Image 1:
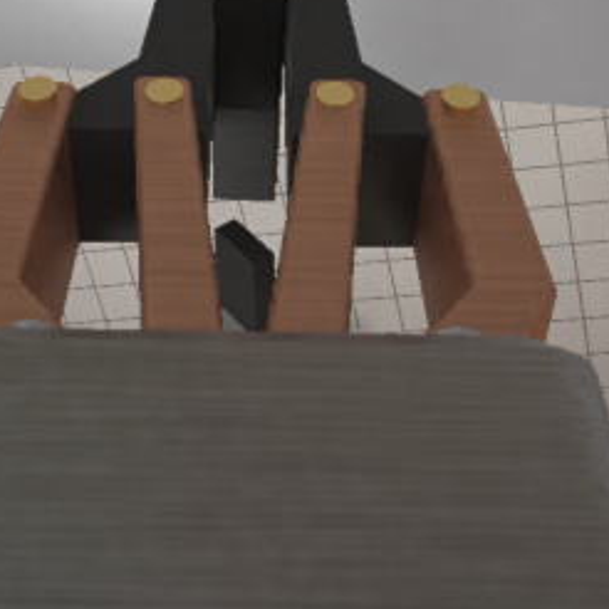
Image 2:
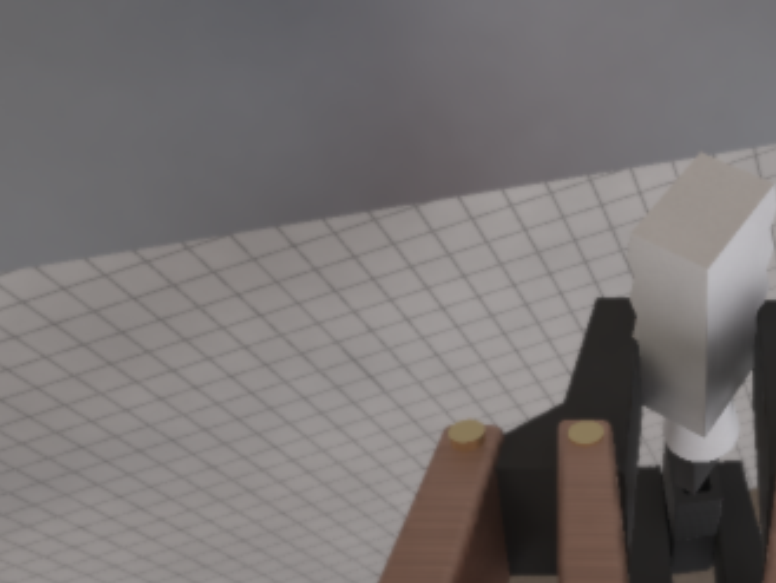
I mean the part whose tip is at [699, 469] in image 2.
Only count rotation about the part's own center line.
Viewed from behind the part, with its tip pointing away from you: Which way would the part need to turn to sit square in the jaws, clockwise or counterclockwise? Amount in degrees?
Counterclockwise, 31 deg
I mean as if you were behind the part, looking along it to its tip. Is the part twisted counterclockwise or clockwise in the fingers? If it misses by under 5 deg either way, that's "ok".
Clockwise
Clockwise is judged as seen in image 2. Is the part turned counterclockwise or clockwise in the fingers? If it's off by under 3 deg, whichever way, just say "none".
Clockwise
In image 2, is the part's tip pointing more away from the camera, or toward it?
Away
